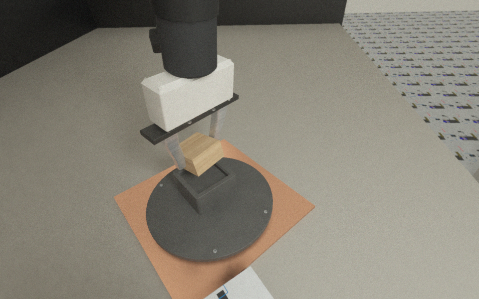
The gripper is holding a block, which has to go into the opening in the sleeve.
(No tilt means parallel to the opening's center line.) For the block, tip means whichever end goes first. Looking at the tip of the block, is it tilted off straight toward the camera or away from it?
Toward

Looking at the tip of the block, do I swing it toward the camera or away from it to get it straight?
Away

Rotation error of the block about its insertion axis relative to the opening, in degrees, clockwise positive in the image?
-9

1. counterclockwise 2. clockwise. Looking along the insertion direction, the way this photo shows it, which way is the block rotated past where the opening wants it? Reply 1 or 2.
1

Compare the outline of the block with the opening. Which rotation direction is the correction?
Clockwise

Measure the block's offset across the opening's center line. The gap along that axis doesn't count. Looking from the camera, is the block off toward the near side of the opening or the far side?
Far side

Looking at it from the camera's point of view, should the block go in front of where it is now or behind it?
front

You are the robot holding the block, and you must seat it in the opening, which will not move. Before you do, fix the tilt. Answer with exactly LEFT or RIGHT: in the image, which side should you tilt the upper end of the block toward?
RIGHT

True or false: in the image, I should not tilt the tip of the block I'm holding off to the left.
False

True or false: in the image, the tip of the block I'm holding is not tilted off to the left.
True
